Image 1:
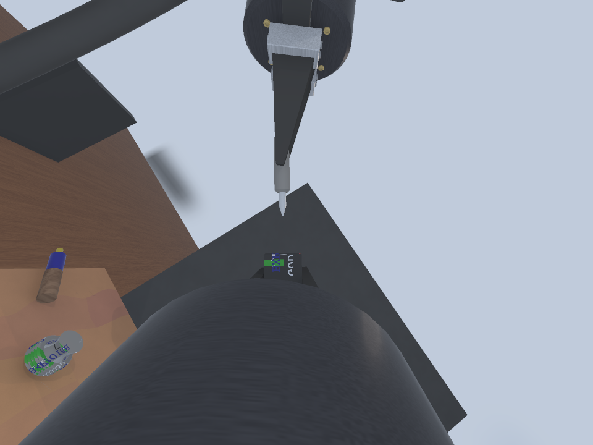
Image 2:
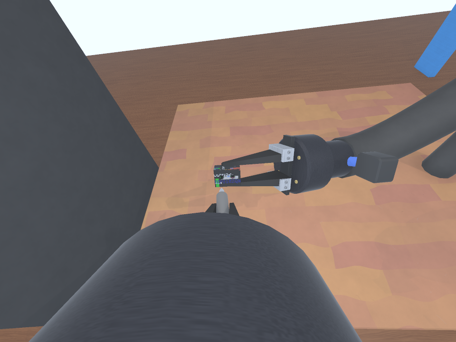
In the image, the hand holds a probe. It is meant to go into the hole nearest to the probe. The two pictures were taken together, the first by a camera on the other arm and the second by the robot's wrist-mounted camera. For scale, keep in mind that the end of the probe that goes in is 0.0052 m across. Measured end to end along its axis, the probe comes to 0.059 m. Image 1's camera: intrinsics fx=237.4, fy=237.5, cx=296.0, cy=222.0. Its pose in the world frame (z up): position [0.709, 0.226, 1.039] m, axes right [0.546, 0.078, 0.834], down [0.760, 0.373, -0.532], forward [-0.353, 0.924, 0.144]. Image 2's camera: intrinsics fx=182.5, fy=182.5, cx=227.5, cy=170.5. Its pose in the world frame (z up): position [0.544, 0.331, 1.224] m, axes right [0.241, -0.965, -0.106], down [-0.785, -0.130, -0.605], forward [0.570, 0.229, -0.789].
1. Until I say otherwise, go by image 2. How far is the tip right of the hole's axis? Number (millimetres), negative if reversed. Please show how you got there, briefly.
Tip at (221, 188), hole at (221, 177)
Gap along the axis ≈ 26.3 mm
Pushed straight in, it lands at (222, 178)
Its miss has a component of 1.0 px right
Scale that way ≈ 0.82 px/mm
Offset = 1.0 / 0.82 = 1.2 mm
Answer: 1.2
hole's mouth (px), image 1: (285, 253)
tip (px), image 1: (282, 216)
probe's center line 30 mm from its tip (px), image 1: (281, 175)
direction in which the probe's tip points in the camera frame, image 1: [0.02, 1.00, -0.07]
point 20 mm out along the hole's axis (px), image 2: (220, 184)
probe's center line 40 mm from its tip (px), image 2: (222, 207)
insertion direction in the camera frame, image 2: [0.01, -0.35, 0.94]
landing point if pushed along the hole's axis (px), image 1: (283, 253)
